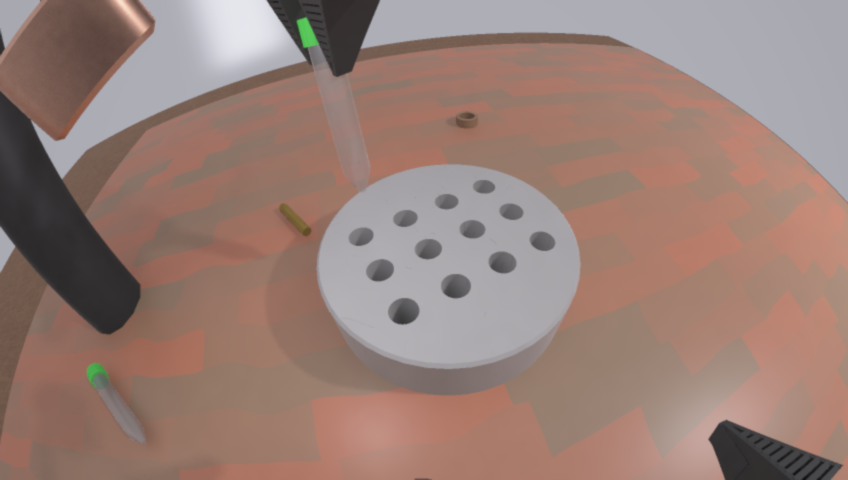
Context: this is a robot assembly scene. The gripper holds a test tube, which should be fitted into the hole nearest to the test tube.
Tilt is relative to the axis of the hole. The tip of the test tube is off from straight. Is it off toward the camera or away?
toward

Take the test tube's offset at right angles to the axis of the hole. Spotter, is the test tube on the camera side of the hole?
No

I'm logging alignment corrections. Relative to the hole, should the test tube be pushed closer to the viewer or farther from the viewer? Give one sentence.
It should be pushed closer to the viewer.

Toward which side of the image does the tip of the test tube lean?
Right

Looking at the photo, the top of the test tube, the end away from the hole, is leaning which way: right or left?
left

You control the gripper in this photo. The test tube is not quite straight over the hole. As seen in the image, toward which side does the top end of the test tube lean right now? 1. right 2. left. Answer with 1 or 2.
2

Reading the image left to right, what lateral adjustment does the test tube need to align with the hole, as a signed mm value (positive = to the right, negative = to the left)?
-8 mm
